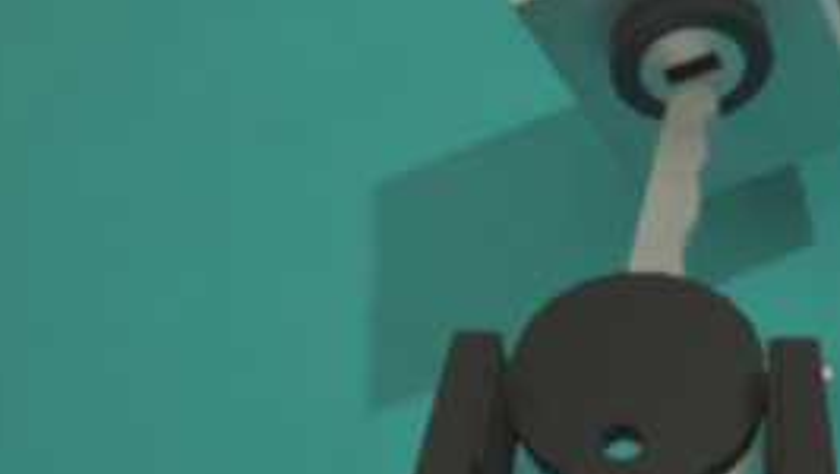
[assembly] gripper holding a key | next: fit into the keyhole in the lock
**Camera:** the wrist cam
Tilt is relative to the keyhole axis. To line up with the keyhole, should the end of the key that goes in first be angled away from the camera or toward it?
toward

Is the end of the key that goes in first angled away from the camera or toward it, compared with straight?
away

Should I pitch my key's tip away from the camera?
No.

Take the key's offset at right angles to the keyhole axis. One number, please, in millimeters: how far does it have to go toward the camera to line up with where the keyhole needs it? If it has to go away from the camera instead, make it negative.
+2.5 mm

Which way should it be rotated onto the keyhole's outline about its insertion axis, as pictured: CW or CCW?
CCW

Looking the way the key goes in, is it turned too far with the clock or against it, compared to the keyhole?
With it

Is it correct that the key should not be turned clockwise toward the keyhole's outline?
Yes

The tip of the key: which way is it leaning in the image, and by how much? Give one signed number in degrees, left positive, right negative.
-15°

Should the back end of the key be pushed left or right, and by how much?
Right, 15°
